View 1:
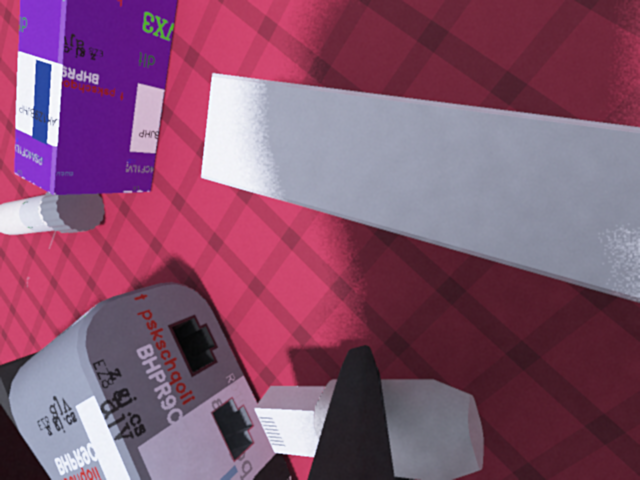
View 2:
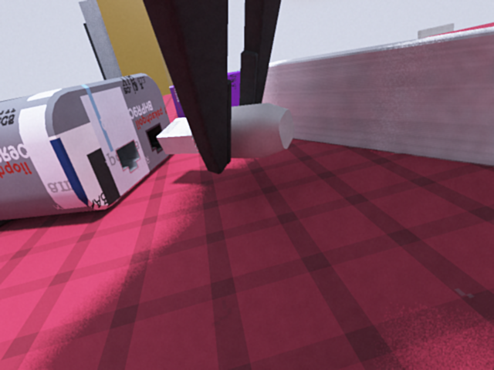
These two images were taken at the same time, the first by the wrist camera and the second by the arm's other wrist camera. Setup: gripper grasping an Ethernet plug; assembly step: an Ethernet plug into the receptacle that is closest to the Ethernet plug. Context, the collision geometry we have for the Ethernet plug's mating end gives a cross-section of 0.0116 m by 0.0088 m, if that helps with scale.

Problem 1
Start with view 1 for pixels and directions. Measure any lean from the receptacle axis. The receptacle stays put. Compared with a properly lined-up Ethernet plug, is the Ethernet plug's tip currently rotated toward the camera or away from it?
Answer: The tip is rotated 6° toward the camera.

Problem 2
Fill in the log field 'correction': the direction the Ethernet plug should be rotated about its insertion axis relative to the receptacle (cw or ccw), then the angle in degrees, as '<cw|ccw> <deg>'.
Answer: cw 15

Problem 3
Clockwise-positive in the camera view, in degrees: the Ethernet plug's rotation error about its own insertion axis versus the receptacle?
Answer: -15°

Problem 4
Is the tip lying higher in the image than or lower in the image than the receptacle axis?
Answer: lower

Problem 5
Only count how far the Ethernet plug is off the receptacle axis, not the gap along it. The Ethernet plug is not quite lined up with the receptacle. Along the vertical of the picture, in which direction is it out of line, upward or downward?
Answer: Downward

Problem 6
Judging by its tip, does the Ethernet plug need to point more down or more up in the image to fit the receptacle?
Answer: down

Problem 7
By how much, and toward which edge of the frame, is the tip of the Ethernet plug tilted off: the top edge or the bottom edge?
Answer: 17° toward the top edge

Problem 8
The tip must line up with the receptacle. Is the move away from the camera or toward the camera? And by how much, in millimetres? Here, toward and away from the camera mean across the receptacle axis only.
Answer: 3.9 mm away

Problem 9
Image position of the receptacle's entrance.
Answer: (233, 428)

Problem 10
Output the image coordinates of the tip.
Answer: (271, 418)

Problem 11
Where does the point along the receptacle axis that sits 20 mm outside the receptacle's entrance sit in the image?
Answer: (290, 407)

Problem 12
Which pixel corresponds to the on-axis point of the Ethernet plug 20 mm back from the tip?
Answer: (355, 423)

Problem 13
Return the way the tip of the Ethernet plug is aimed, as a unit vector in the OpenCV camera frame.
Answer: [-0.86, 0.17, 0.49]

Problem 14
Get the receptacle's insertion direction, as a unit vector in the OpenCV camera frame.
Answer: [-0.75, 0.46, 0.48]

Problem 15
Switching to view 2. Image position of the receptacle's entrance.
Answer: (128, 154)

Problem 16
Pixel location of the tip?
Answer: (170, 136)

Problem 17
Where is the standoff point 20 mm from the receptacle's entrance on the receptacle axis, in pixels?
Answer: (180, 146)

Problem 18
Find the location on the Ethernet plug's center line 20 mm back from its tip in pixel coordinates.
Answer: (220, 133)

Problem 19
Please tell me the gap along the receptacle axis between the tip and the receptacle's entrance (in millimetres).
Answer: 17.5

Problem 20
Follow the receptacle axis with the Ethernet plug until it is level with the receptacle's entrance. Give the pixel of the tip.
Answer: (125, 143)

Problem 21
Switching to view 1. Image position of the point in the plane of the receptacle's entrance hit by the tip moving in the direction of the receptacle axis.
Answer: (221, 436)
